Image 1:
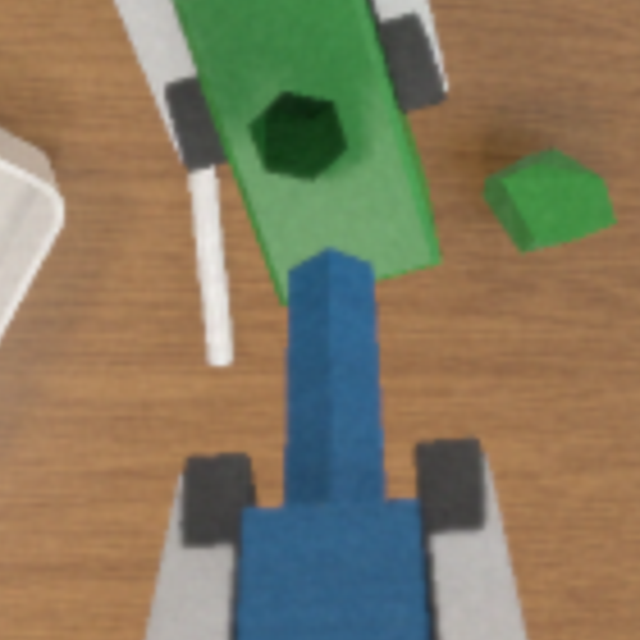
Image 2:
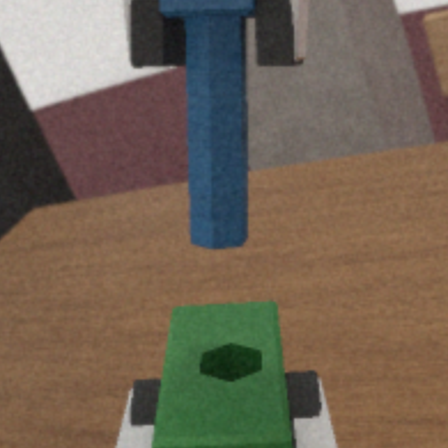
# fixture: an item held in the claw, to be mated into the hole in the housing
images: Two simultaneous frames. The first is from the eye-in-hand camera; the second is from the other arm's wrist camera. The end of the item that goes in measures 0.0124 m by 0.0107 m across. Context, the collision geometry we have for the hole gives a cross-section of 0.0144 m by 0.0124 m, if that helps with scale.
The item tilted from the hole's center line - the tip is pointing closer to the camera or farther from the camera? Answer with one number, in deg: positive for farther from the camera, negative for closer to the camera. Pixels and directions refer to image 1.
-9

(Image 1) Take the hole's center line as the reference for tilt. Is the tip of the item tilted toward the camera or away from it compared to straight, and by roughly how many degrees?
Toward the camera, 9°

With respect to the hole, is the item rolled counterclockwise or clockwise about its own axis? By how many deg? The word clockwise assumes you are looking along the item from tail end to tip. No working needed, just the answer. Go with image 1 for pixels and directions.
12° clockwise

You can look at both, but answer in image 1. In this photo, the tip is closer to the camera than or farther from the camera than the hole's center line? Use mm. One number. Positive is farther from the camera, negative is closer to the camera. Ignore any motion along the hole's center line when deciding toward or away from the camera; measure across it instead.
+11.6

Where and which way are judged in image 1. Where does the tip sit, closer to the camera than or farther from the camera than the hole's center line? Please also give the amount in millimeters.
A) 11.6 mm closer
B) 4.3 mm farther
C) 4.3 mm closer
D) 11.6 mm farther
D

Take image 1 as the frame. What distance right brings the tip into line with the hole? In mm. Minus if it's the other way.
-4.3

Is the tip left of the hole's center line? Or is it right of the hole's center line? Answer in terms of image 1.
Right
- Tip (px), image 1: [332, 283]
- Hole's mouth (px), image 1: [298, 137]
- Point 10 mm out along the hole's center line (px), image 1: [297, 166]
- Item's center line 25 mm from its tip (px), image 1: [334, 418]
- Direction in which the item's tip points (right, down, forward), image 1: [0.00, -0.59, 0.81]
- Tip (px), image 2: [219, 242]
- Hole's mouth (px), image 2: [231, 361]
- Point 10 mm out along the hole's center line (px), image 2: [227, 319]
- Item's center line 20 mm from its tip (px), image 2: [218, 144]
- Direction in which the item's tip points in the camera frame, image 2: [0.01, 0.96, 0.28]
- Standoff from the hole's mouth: 21.1 mm
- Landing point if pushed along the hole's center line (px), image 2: [226, 330]
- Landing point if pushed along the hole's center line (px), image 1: [330, 211]

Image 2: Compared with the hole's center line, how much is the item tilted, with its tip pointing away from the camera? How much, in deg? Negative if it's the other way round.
-9

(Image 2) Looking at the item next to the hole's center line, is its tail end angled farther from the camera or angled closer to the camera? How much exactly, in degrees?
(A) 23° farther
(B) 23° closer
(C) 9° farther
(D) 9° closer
C
